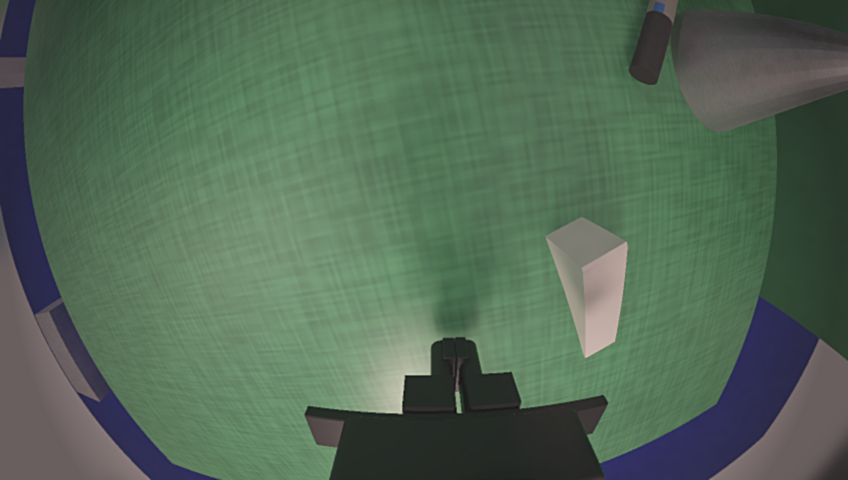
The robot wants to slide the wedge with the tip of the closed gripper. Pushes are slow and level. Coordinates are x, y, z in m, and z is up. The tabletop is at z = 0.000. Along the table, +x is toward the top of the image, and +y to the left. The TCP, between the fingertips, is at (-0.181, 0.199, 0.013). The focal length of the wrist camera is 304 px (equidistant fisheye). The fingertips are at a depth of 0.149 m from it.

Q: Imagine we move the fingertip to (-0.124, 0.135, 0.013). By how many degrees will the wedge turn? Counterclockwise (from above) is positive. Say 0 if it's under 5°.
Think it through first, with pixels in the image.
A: The push goes from (453, 354) to (589, 249).
In the image, it goes mostly right.
The center of mass is at (591, 288).
The push's line passes above the center of mass.
Pushing right, above the center of mass, turns it clockwise.
Answer: -41
